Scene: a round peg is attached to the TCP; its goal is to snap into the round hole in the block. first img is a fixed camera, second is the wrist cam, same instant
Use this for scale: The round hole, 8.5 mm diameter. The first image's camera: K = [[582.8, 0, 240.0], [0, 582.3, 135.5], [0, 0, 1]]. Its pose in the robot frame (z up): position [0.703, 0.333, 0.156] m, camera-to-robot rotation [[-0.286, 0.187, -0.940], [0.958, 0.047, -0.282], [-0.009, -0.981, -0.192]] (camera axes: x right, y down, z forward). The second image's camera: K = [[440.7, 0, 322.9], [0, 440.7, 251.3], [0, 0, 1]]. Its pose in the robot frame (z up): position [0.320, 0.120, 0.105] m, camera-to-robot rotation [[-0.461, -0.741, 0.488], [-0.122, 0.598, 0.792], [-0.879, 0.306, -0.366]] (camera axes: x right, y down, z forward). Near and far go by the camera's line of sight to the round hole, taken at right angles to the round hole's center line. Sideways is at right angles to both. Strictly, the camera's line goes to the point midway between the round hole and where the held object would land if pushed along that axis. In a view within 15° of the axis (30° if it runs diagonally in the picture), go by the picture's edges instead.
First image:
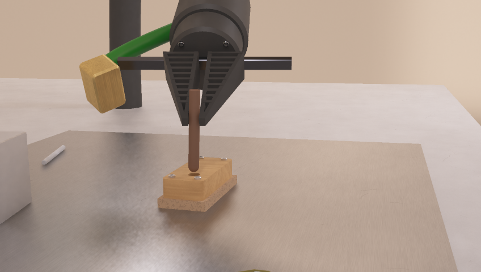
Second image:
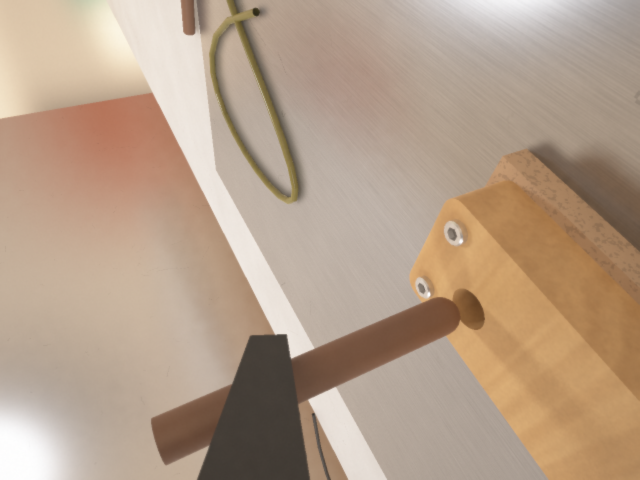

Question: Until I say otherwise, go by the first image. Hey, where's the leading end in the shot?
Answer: (193, 171)

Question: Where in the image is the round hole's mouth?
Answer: (193, 174)

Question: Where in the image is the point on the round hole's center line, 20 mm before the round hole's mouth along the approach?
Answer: (193, 146)

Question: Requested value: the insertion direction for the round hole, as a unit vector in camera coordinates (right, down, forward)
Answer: [0.01, 0.98, 0.19]

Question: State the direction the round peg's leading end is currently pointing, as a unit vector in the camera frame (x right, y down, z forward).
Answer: [-0.03, 0.97, 0.23]

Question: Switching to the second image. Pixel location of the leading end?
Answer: (455, 309)

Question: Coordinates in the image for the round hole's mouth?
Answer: (468, 309)

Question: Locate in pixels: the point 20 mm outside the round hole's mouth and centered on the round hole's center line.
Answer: (382, 349)

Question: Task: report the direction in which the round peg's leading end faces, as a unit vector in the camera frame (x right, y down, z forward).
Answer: [0.90, -0.32, 0.31]

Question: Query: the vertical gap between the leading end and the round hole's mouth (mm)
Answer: 2.3

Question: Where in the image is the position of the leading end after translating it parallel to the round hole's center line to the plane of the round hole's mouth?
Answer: (464, 305)

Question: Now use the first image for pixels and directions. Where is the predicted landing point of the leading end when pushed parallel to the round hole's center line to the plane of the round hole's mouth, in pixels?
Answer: (193, 174)

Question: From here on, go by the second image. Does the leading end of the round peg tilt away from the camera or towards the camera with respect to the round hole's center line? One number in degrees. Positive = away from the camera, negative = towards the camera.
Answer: -3

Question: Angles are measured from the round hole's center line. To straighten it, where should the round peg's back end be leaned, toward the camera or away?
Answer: It should be leaned toward the camera.

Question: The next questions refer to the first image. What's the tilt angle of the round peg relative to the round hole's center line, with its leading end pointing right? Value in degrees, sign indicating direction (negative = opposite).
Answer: -2

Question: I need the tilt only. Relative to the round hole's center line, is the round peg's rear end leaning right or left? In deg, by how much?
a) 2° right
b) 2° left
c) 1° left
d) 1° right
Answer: a
